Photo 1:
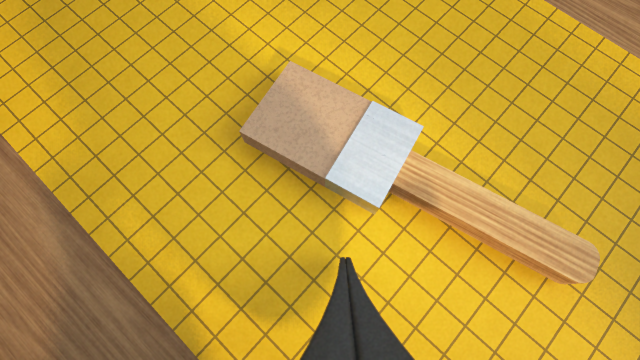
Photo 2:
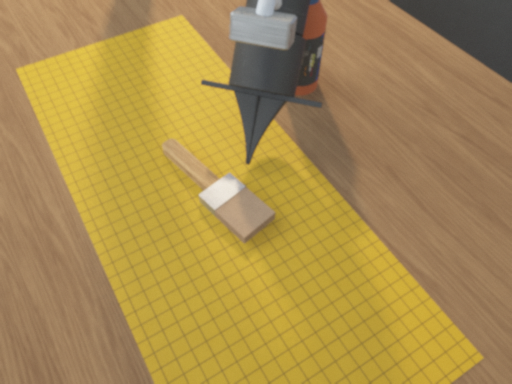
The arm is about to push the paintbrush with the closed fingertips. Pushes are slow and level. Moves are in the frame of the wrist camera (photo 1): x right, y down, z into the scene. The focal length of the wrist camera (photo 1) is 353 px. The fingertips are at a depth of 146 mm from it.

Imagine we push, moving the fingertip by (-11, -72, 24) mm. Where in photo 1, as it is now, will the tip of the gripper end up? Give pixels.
(318, 101)

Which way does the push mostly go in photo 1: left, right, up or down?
up

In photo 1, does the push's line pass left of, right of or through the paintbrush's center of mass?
Left of it

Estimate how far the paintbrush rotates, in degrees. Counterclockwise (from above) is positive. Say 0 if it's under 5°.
-22
